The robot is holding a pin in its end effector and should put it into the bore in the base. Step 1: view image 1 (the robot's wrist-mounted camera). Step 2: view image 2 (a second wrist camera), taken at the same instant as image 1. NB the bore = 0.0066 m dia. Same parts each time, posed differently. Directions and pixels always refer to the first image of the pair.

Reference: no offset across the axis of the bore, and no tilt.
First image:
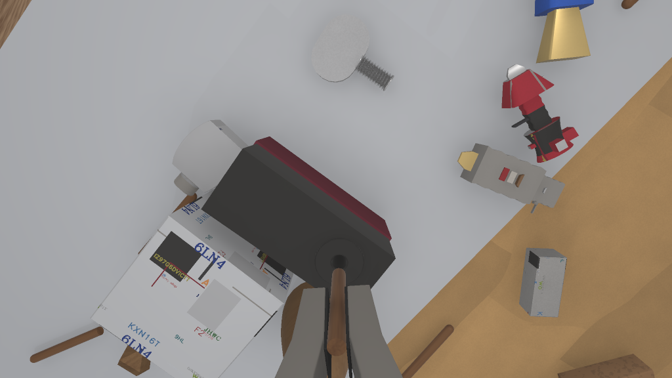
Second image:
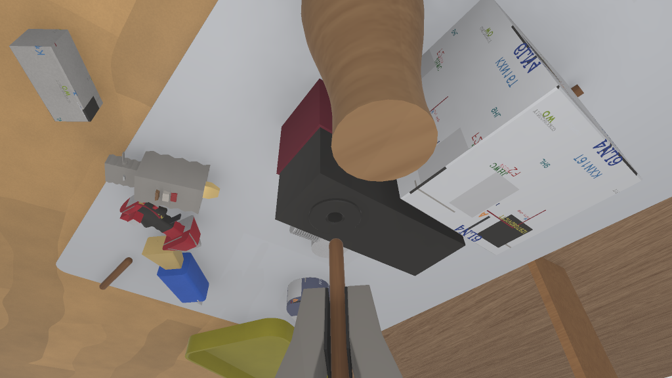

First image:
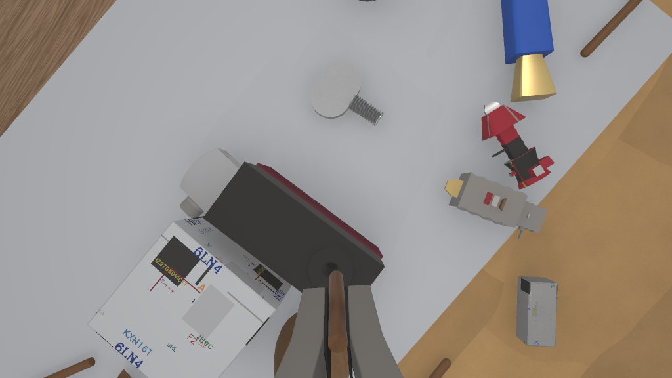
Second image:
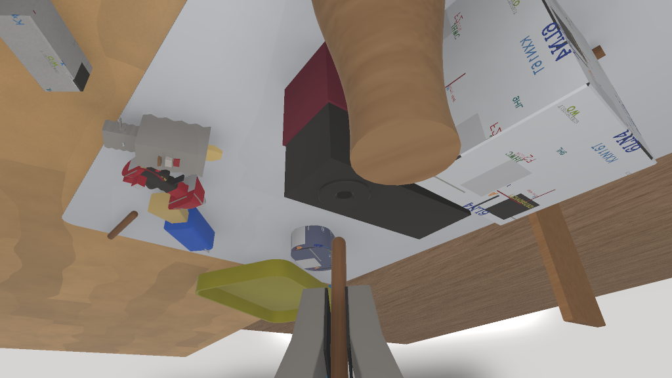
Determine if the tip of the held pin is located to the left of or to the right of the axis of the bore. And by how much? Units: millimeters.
right, 3.1 mm

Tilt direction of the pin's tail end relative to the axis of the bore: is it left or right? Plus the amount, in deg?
right, 3°

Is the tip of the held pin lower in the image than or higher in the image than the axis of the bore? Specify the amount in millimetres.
higher, 1.6 mm
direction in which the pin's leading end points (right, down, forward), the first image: [-0.01, -0.15, 0.99]
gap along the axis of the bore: 17.6 mm

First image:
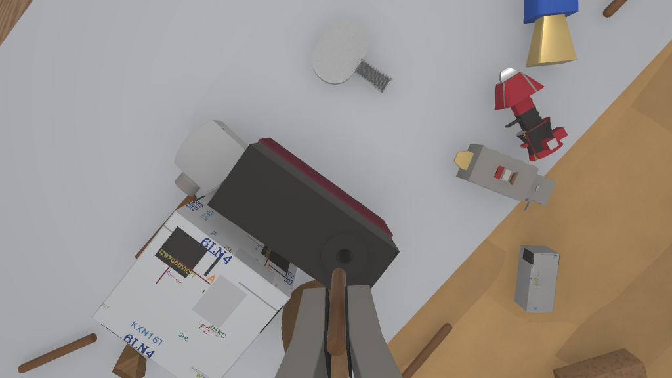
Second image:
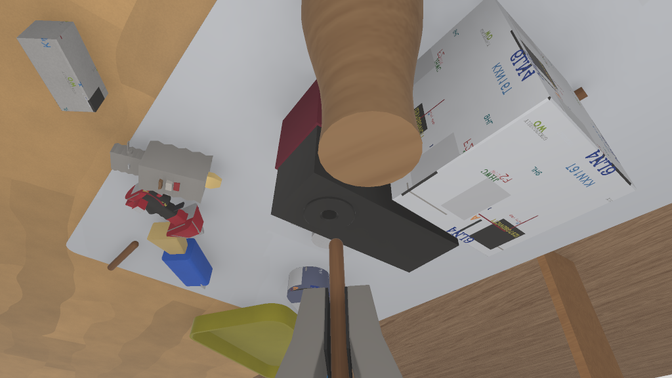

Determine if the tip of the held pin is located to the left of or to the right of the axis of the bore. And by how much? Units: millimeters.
left, 3.1 mm

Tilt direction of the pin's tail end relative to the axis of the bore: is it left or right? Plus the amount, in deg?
left, 3°

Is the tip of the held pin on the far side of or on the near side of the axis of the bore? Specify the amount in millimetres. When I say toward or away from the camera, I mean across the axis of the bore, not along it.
far side, 1.9 mm
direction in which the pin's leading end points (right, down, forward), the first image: [0.02, -0.19, 0.98]
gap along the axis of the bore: 13.1 mm

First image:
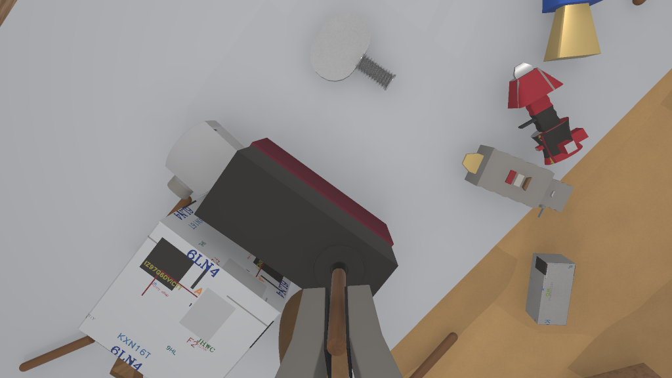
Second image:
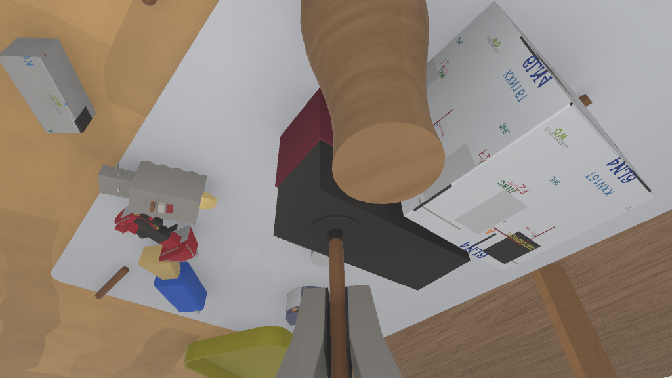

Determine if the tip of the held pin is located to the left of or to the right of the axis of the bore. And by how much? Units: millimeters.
0.0 mm

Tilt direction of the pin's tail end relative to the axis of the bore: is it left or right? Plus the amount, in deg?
0°

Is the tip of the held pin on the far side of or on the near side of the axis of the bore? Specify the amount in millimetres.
near side, 0.1 mm
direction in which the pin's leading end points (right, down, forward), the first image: [0.02, -0.19, 0.98]
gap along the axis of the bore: 2.3 mm

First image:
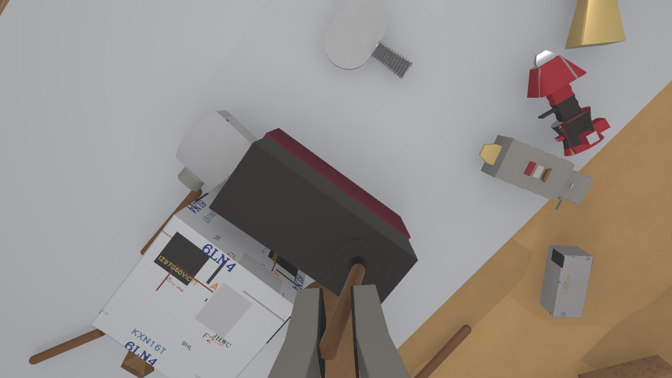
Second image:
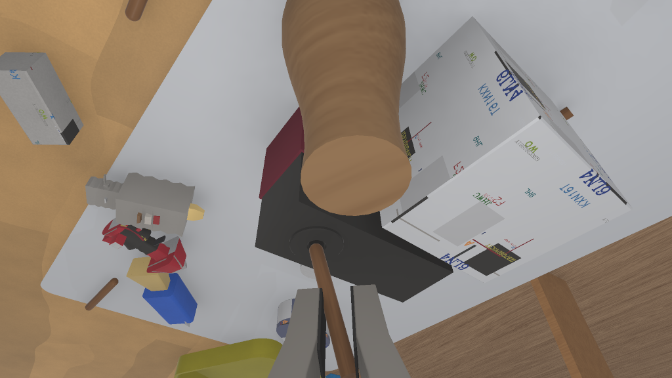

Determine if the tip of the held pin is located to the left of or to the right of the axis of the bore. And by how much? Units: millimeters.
right, 0.6 mm

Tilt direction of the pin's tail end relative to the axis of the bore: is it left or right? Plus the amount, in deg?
left, 13°

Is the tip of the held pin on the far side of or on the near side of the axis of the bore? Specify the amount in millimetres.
far side, 1.1 mm
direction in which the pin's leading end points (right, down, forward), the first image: [0.23, -0.27, 0.93]
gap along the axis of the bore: 0.3 mm
